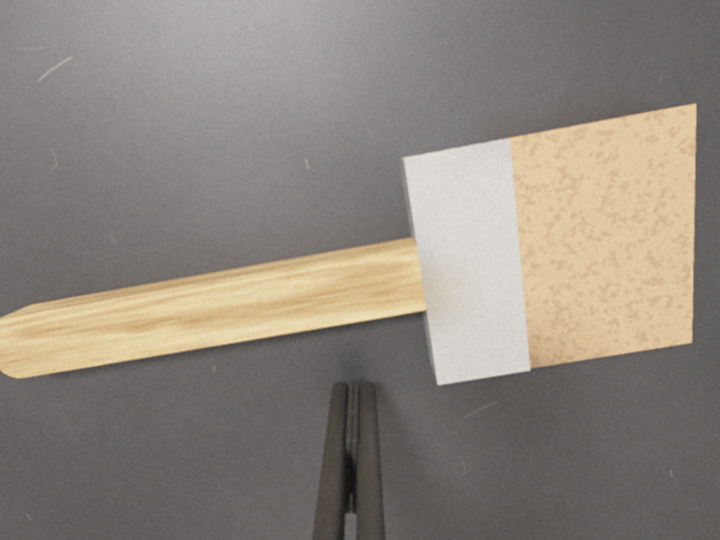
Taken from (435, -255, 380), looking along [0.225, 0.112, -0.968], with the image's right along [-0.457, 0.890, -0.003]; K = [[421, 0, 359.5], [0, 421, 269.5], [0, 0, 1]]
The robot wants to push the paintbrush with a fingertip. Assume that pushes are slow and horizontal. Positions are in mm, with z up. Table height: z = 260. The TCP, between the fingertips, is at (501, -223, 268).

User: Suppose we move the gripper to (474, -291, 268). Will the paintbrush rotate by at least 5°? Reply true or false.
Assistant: true
